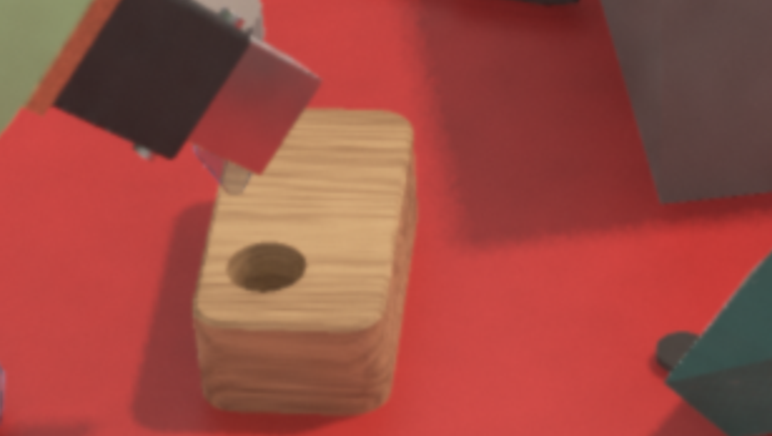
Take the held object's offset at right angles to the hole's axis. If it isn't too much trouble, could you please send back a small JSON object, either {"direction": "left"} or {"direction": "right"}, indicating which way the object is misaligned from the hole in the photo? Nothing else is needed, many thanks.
{"direction": "left"}
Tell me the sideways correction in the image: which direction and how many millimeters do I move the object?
Right, 5 mm
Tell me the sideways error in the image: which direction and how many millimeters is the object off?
Left, 5 mm
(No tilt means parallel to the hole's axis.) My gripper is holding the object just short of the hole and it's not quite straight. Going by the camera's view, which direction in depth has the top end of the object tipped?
Toward the camera
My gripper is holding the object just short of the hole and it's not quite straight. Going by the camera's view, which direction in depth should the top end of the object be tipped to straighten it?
Away from the camera
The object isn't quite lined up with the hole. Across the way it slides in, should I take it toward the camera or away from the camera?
away
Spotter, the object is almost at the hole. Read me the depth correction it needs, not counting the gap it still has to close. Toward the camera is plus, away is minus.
-7 mm
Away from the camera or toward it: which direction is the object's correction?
Away from the camera.
